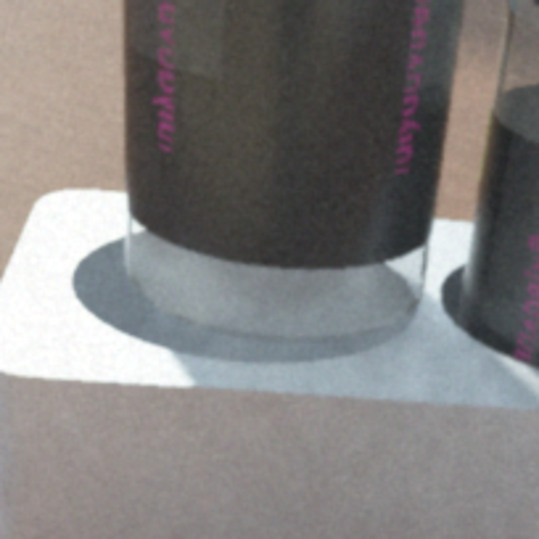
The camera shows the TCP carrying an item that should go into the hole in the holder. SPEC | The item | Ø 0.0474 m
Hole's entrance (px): (246, 286)
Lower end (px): (276, 284)
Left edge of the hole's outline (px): (72, 271)
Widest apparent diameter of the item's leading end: 271 px
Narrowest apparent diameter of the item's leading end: 106 px
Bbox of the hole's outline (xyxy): [70, 223, 416, 363]
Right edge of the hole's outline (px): (416, 299)
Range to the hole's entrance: 20.7 cm
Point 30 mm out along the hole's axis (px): (256, 87)
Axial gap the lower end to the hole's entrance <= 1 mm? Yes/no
Yes
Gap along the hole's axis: 0.1 mm
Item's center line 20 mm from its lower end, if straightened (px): (284, 157)
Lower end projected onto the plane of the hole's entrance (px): (276, 285)
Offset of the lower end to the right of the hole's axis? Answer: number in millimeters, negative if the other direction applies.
+4.7
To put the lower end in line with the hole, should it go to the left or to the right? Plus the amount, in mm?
Left, 4.7 mm
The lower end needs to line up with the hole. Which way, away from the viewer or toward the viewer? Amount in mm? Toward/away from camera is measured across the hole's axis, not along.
Toward, 1.4 mm
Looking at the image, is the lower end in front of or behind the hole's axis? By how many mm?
Behind, 1.4 mm
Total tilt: 0°
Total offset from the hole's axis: 4.9 mm
